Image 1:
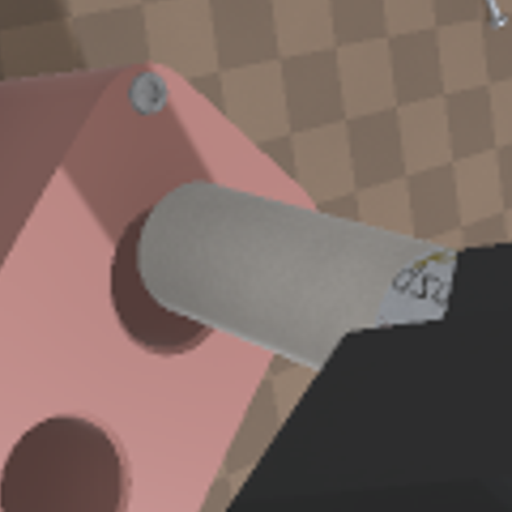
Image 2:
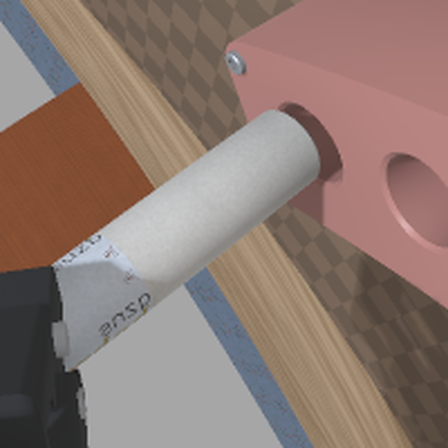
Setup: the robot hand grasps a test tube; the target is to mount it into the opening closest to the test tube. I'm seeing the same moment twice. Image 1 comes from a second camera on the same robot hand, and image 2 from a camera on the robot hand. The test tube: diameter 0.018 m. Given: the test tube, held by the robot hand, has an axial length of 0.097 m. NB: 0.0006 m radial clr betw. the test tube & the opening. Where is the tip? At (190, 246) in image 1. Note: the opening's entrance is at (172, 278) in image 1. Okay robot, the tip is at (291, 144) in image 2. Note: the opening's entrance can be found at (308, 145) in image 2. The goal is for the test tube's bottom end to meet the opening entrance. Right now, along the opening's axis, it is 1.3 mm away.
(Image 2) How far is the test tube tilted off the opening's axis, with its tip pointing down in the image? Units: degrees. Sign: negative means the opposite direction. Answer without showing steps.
-3
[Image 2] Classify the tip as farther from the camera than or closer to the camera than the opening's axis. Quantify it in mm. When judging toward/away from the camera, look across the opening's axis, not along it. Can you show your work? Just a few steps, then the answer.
Image 2: tip at (291, 144), opening at (308, 145)
Image 1: tip at (190, 246), opening at (172, 278)
Let g be the gap along the axis, d the offset away from image 2's camera, and s the offset downward in image 2
s ≈ -2.3 mm
In image 2 it looks 3.1 mm out along the axis: 0.89 g + 0.46 d = 3.1
In image 1 it looks -4.6 mm across the axis (down is positive): -0.98 d + 0.19 s = -4.6
Solving: g = 1.3 mm, d = 4.2 mm
Final answer: Farther, 4.2 mm
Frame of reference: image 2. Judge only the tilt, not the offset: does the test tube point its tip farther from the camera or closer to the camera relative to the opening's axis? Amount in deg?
Farther, 8°
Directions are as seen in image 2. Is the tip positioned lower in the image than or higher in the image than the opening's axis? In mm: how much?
Higher, 2.3 mm
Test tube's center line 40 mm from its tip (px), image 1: (383, 311)
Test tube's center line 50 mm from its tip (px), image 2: (115, 277)
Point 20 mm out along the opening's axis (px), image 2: (237, 194)
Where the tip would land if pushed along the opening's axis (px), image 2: (295, 141)
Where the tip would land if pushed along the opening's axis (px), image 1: (184, 245)
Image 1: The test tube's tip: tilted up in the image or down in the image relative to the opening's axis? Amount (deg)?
Up, 8°
